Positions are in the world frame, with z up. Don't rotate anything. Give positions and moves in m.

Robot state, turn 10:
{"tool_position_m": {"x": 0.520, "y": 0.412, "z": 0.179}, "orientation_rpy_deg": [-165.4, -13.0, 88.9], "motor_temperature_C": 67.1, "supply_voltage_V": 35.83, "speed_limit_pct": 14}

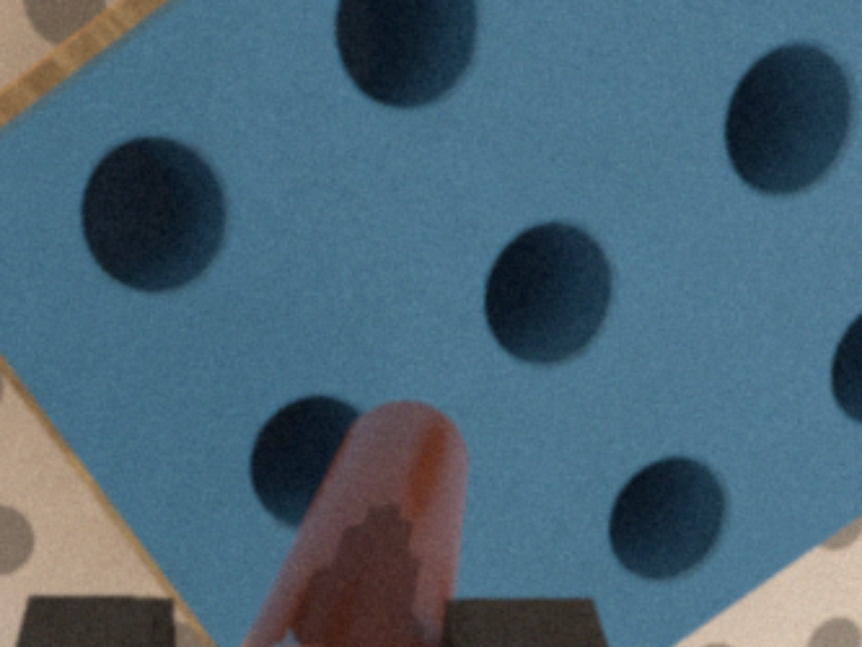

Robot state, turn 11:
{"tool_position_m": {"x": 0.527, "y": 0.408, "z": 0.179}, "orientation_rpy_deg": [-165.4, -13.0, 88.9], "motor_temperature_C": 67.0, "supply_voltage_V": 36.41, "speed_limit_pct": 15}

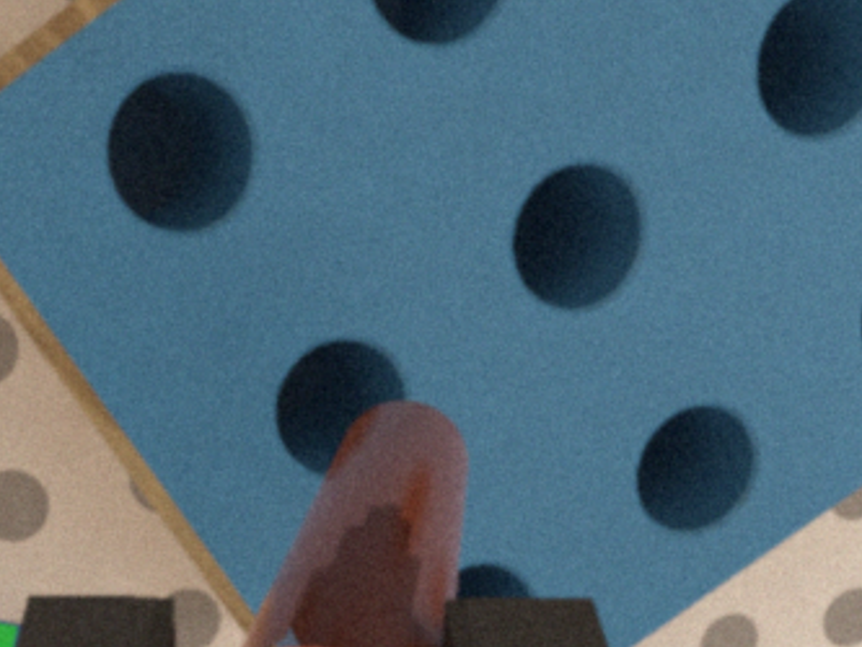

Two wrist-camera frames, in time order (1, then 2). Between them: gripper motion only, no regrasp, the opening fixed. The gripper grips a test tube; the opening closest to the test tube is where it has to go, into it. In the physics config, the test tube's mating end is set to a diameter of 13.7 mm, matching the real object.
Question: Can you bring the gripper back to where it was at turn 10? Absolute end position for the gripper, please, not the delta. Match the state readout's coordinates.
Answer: {"x": 0.520, "y": 0.412, "z": 0.179}
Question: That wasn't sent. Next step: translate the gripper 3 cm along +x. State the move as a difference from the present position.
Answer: {"x": 0.030, "y": 0.000, "z": 0.000}
